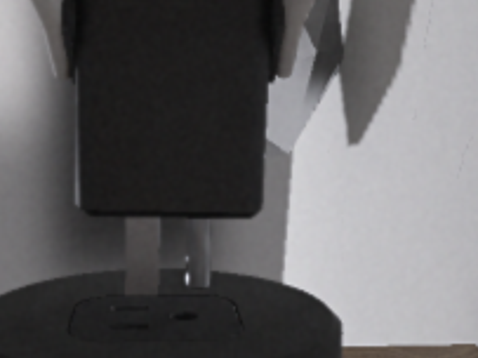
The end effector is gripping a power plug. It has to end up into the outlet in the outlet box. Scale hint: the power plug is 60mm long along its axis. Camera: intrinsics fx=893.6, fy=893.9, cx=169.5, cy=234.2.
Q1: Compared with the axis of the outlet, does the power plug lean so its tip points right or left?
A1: Left

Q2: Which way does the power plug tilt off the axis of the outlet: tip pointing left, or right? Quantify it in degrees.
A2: Left, 2 deg

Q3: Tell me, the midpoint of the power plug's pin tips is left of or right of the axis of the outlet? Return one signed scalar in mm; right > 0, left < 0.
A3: 3

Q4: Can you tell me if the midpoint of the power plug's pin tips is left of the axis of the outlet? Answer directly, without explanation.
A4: No

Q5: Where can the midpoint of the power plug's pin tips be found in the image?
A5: [168, 285]

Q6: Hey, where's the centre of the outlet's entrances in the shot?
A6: [155, 316]

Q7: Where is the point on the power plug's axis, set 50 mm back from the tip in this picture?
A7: [173, 29]

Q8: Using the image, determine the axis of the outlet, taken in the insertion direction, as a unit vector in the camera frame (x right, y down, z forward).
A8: [0.01, 0.98, 0.20]

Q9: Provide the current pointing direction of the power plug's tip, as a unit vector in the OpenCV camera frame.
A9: [-0.02, 0.96, 0.27]

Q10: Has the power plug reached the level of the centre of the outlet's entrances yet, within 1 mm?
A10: No

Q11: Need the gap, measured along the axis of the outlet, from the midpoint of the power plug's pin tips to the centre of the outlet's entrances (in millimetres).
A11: 6 mm

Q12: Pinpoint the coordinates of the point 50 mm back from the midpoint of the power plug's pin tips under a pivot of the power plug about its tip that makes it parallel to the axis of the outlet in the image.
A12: [165, 29]

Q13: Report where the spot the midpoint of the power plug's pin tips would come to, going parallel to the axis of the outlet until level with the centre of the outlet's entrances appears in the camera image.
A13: [168, 315]
